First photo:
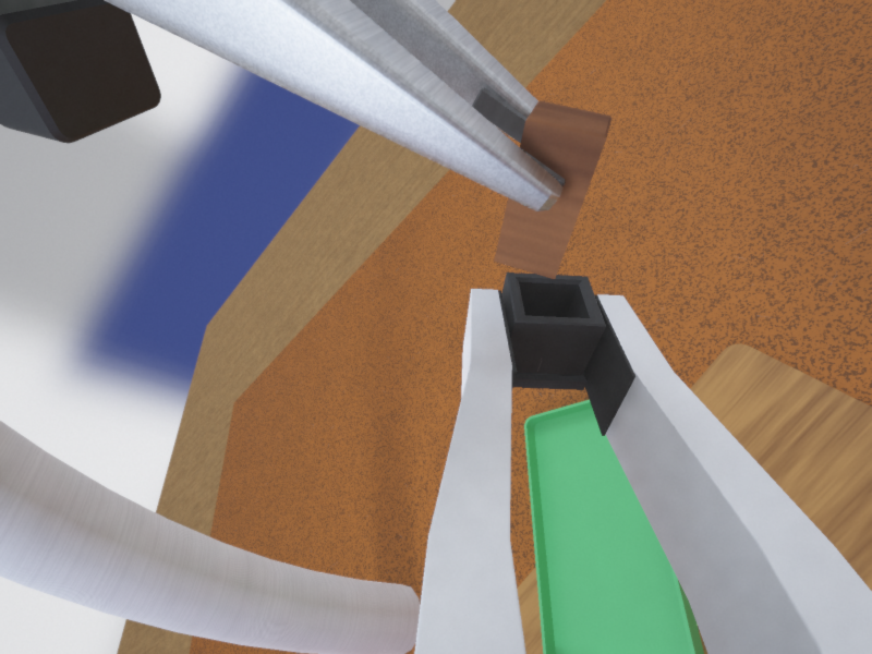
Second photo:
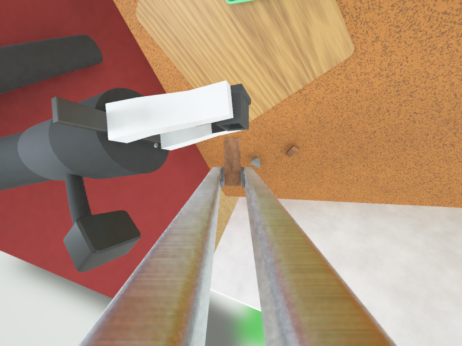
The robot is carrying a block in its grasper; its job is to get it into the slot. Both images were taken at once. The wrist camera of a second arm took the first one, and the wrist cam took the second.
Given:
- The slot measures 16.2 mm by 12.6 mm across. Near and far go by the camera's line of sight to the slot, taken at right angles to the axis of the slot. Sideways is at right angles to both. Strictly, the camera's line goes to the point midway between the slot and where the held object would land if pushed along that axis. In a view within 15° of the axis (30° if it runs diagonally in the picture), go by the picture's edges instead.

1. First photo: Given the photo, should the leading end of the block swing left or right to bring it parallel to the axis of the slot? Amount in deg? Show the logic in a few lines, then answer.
Leading end at (528, 258)
30 mm back along its center line: (565, 133)
If it were straight, that would be at (562, 132)
The difference has a component of 3.6 px right
At about 5.32 px/mm, that's 3.6 / 5.32 = 0.7 mm
Its rear end leans asin(0.7 / 30) = 1° that way, so its leading end points left
Answer: Right, 1°
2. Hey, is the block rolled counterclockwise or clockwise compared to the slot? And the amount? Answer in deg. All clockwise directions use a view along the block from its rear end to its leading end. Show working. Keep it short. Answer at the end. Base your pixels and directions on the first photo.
Across its leading end, its midline runs from (501, 250) to (556, 266)
Matched to the slot, that would run from (500, 256) to (556, 260)
So it's rolled about 21° clockwise
Answer: Clockwise, 21°
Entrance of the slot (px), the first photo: (554, 296)
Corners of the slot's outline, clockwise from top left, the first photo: (519, 279), (579, 282), (591, 315), (526, 312)
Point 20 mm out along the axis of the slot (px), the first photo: (577, 230)
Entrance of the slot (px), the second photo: (233, 127)
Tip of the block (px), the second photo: (232, 138)
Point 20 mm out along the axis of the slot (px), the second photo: (233, 153)
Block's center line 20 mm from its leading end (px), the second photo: (232, 166)
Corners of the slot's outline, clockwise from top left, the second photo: (221, 125), (237, 123), (244, 129), (229, 130)
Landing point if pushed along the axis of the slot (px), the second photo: (231, 124)
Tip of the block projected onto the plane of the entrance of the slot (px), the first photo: (520, 290)
